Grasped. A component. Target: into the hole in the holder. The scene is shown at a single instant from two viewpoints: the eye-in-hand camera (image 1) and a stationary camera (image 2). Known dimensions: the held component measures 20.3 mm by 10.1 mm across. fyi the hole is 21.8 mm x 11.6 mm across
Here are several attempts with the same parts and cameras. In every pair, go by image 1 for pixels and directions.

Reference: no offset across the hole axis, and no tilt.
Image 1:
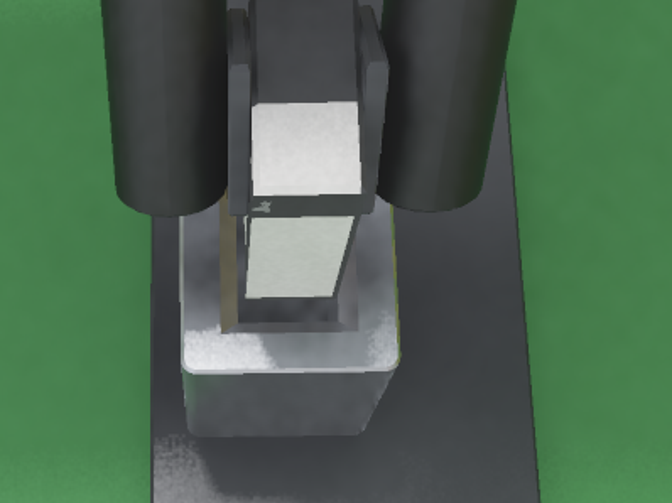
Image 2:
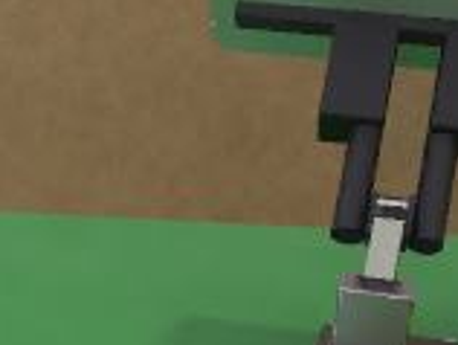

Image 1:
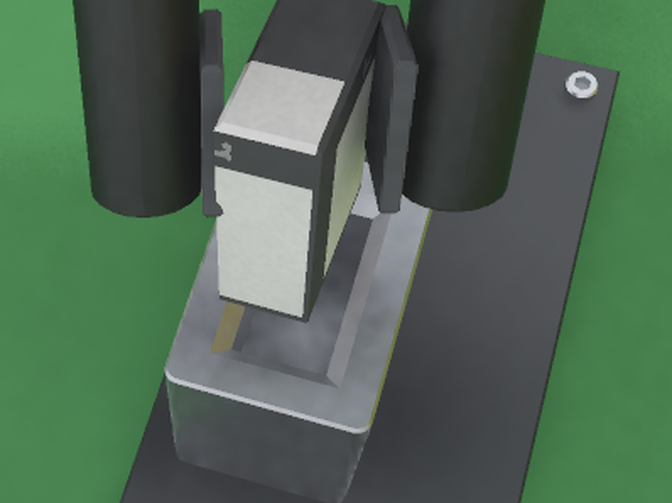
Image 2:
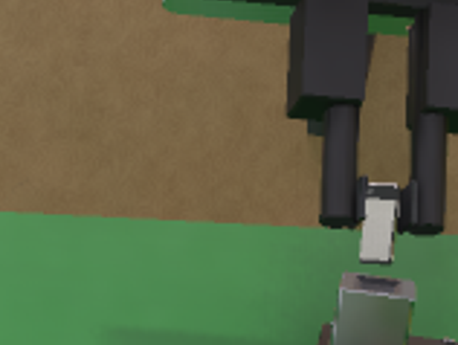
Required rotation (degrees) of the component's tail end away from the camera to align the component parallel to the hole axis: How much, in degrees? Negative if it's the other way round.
-9
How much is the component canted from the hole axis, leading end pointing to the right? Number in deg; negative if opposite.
+2
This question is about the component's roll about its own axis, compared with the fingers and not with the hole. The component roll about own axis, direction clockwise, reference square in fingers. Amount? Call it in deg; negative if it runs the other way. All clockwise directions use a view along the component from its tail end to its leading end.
+21
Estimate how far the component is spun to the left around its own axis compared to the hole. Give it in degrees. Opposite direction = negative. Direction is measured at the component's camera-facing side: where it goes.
+3
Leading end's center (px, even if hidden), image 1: (291, 244)
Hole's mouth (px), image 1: (304, 275)
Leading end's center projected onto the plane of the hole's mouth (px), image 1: (288, 274)

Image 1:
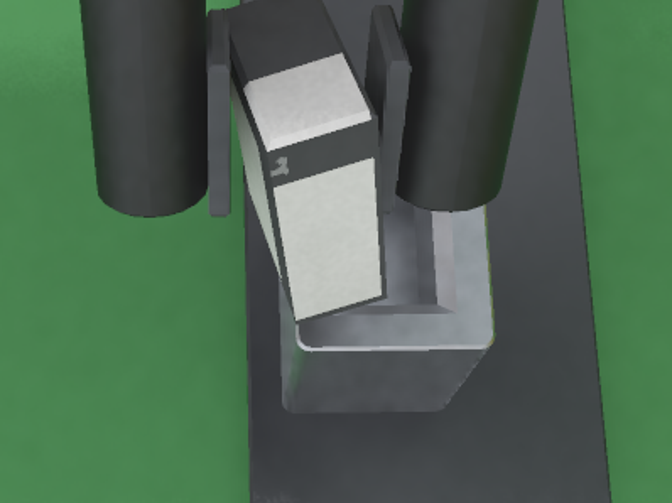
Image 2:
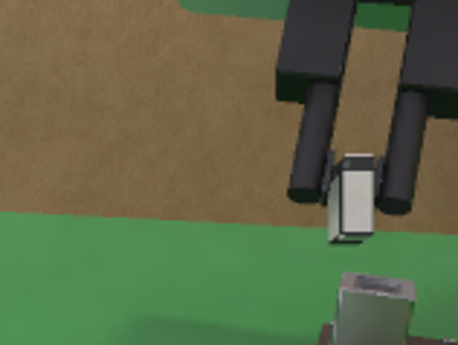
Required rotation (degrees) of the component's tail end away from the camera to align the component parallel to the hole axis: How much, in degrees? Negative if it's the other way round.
-14
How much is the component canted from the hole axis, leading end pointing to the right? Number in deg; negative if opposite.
+14
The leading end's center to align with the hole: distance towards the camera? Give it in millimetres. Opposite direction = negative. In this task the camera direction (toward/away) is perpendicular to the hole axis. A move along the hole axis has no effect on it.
-13.4
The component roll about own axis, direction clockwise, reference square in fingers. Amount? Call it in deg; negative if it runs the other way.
-13
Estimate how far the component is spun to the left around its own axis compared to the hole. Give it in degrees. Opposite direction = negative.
-14
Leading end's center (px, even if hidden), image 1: (316, 248)
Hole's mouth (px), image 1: (389, 219)
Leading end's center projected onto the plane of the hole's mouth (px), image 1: (305, 298)

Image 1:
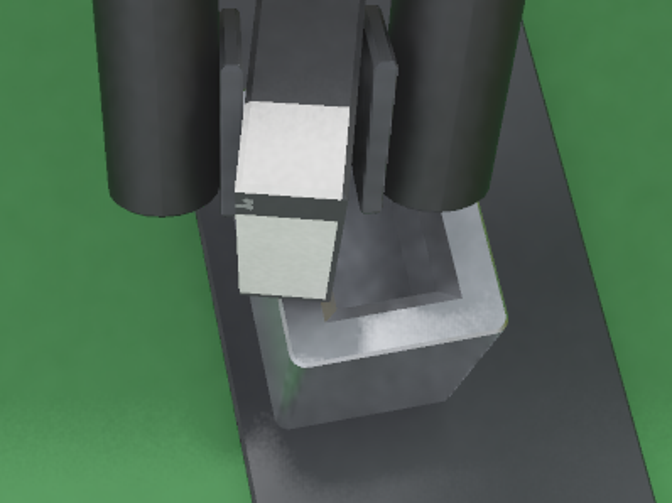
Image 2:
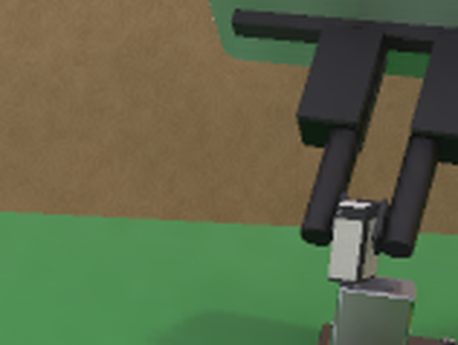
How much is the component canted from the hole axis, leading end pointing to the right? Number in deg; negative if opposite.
+2
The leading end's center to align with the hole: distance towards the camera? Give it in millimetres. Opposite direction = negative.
-3.6
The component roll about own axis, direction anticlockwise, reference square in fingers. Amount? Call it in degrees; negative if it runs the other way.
-7
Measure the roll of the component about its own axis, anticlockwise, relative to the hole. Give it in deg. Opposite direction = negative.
-17
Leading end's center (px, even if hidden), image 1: (292, 217)
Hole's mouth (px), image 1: (369, 205)
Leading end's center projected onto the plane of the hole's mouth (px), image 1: (292, 218)

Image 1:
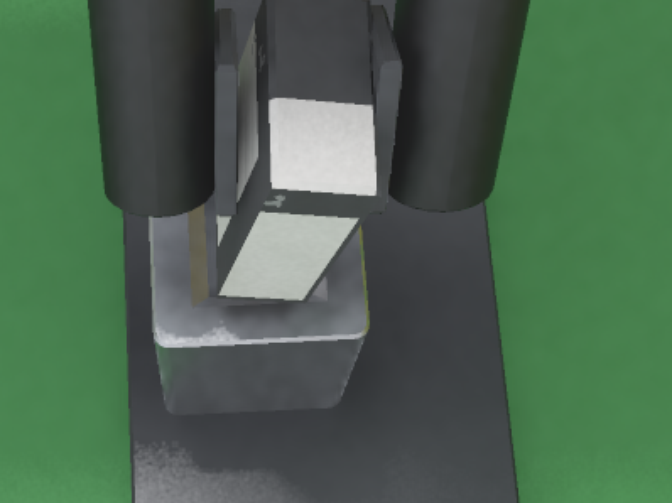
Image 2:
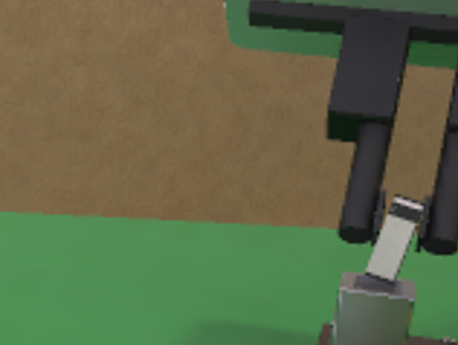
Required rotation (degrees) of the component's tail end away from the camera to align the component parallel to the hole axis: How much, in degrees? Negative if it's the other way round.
-2
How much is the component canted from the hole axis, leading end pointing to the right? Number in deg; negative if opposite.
-11
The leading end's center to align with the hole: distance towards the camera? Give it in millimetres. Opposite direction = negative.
-4.1
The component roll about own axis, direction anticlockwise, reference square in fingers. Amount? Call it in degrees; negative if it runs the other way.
0
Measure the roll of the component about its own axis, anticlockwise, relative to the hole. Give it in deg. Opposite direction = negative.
-2
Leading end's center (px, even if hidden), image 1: (258, 219)
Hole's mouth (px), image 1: (253, 201)
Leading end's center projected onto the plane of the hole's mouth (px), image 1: (257, 233)

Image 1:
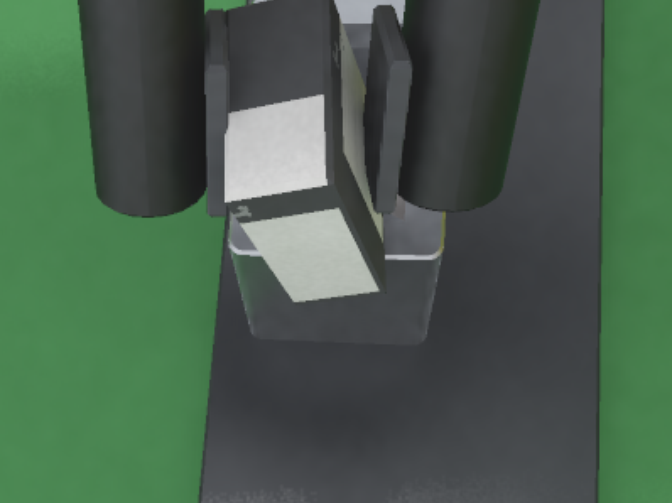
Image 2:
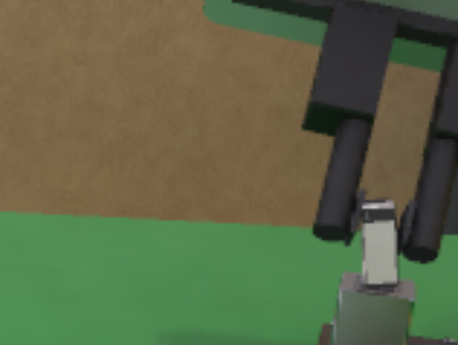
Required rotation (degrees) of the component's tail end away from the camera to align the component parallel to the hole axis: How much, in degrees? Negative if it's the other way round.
-1
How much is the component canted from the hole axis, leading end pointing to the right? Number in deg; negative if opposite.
+12
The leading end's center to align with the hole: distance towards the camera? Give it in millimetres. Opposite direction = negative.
-14.3
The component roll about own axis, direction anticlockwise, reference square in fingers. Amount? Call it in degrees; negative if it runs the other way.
-1
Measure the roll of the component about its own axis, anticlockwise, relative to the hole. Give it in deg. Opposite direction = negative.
+5
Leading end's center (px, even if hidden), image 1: (339, 218)
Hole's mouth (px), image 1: (342, 119)
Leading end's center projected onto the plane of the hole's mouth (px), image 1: (339, 230)
